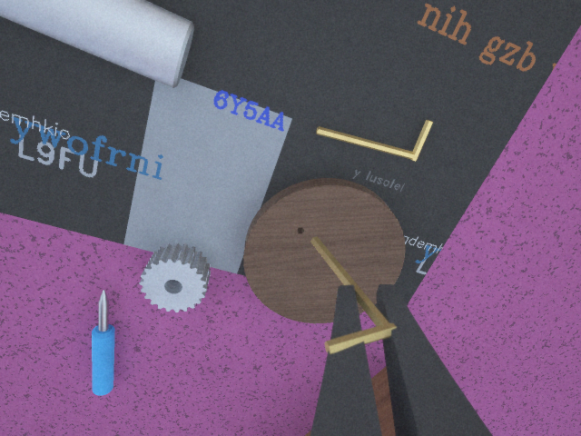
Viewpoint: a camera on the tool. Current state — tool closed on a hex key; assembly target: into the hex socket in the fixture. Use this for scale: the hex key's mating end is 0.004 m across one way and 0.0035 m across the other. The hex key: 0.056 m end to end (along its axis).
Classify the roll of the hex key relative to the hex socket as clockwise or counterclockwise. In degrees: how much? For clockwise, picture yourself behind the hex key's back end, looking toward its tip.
Unclear from this view: somewhere between 20° clockwise and 16° counterclockwise. A closer look or another angle would help.
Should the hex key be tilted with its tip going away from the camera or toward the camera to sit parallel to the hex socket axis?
away
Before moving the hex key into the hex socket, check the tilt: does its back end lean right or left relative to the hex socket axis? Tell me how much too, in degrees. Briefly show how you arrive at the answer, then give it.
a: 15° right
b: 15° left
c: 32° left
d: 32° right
Tip at (314, 240)
50 mm back along its center line: (379, 320)
If it were straight, that would be at (335, 325)
The difference has a component of 44.8 px right
At about 3.39 px/mm, that's 44.8 / 3.39 = 13.2 mm
Its back end leans asin(13.2 / 50) = 15° that way, so its tip points left
Answer: a
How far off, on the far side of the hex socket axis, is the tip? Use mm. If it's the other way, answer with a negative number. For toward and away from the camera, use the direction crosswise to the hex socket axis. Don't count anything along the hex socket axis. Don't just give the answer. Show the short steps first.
Tip at (314, 240), hex socket at (300, 230)
Gap along the axis ≈ 41.8 mm
Pushed straight in, it lands at (305, 200)
Its miss has a component of 28.5 px toward the camera
Scale that way ≈ 1.69 px/mm
Offset = 28.5 / 1.69 = 16.9 mm
Answer: -16.9
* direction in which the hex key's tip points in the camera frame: [-0.33, -0.43, 0.84]
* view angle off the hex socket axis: 29°
